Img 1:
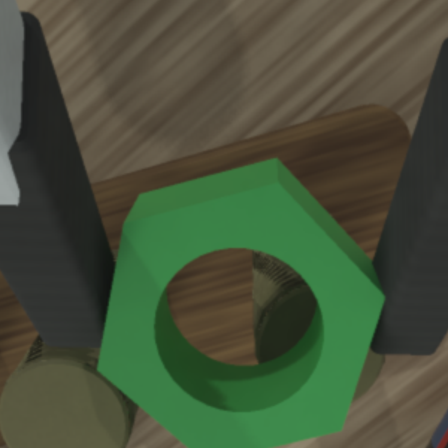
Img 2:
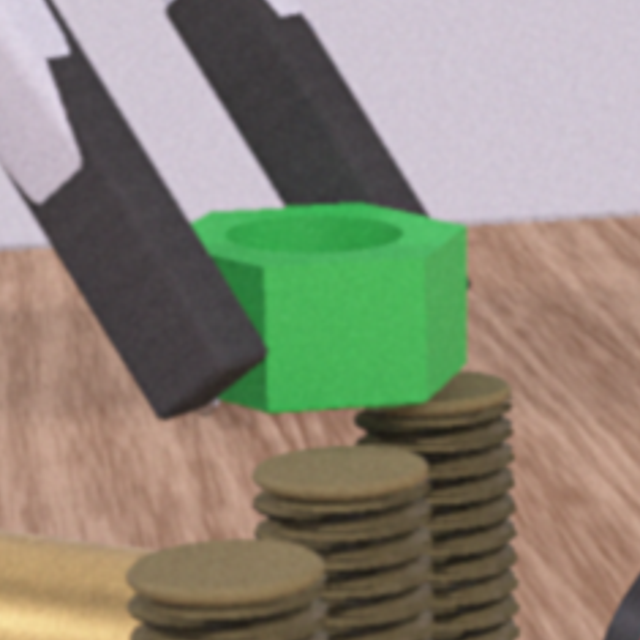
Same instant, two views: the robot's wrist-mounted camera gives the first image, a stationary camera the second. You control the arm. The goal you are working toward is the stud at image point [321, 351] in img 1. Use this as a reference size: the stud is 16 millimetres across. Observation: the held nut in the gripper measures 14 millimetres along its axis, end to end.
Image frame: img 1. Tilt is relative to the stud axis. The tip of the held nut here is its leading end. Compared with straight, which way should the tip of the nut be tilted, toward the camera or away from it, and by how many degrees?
Away from the camera, 2°

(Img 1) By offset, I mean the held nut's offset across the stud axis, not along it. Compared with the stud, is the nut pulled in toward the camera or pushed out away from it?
Pulled in

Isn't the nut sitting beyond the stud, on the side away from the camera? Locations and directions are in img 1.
No

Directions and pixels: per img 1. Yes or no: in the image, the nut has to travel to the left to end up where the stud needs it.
No

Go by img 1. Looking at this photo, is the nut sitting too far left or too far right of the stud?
It's sitting too far left.

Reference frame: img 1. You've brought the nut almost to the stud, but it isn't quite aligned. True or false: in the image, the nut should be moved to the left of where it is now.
False
